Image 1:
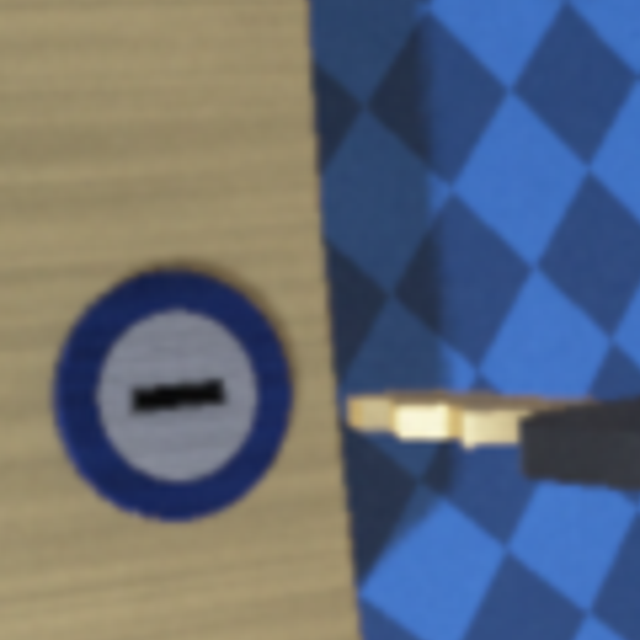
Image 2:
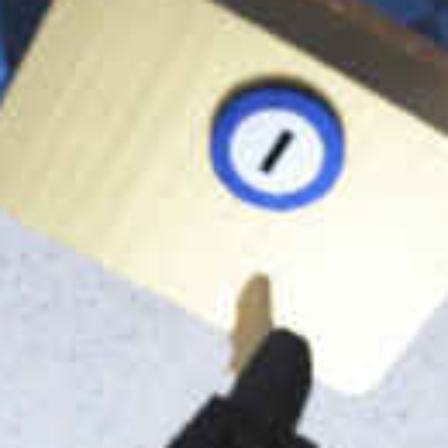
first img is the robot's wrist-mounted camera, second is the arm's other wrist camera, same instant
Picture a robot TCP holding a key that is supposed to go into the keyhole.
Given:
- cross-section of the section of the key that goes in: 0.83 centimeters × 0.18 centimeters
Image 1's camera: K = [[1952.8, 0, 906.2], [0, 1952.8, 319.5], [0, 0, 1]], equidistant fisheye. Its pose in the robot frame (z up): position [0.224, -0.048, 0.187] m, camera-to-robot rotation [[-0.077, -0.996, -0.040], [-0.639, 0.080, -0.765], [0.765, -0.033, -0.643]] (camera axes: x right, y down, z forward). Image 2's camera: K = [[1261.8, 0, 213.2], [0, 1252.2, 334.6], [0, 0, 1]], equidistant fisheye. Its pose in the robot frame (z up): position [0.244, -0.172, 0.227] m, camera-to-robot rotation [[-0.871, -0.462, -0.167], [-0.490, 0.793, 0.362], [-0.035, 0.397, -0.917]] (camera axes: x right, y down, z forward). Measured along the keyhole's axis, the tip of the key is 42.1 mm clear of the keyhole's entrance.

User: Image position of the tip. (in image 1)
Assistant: (364, 409)
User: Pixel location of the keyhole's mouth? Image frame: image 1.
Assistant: (178, 396)
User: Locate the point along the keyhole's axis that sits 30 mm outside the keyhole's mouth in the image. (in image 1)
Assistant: (300, 403)
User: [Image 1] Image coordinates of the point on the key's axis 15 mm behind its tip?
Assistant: (499, 419)
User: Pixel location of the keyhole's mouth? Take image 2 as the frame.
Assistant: (276, 151)
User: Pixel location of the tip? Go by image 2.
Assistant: (248, 290)
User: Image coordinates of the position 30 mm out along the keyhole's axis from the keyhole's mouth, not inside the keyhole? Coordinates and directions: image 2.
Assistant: (256, 244)
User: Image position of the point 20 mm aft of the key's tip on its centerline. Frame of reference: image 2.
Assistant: (250, 360)
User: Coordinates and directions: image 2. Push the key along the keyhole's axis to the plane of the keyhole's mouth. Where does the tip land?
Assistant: (277, 152)
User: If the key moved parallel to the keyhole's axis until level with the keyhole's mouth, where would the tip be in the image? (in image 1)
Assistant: (178, 397)
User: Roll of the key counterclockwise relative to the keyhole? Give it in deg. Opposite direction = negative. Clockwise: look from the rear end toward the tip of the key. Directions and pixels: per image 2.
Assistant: 0
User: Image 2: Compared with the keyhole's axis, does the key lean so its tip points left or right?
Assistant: Left
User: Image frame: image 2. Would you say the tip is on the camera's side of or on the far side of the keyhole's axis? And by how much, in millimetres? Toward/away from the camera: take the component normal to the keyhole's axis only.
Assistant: 0.0 mm
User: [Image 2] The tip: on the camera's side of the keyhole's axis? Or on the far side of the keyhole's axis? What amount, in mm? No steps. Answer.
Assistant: 0.0 mm
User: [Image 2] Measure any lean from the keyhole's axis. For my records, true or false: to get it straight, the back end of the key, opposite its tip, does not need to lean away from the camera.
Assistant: False
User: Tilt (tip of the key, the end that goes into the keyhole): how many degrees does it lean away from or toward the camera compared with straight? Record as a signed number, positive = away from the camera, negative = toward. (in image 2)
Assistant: 9°
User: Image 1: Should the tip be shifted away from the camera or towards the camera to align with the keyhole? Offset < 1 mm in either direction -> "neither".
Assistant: neither
